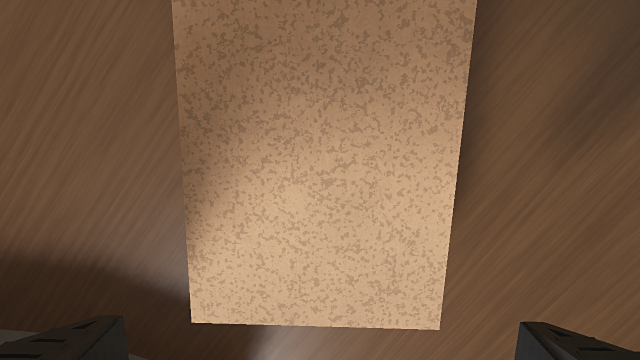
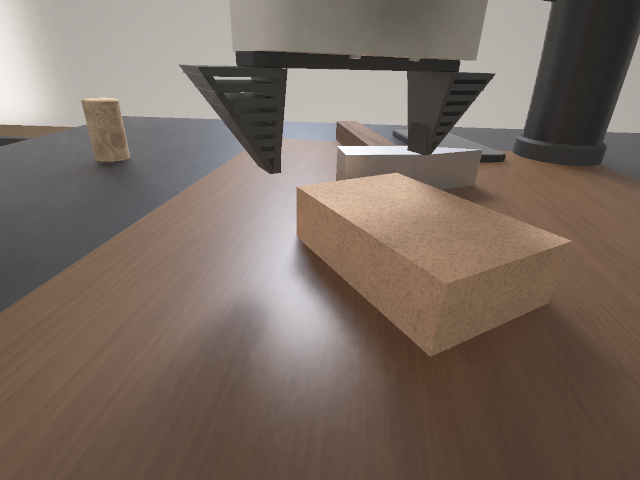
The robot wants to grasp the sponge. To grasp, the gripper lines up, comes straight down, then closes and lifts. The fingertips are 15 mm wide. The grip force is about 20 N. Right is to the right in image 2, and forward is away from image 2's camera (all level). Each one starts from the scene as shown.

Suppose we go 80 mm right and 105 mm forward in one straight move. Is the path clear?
Yes.

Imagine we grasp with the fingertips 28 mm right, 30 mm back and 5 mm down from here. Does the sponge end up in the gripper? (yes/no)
no

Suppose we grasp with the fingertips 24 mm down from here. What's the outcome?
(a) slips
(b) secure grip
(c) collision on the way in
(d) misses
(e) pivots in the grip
b

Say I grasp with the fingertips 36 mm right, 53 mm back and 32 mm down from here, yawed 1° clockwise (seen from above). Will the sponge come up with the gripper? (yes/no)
yes

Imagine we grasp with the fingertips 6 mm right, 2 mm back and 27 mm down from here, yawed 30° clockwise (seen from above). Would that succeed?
No.

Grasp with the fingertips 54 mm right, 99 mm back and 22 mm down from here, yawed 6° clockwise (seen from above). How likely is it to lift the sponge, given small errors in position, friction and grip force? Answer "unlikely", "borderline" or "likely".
unlikely
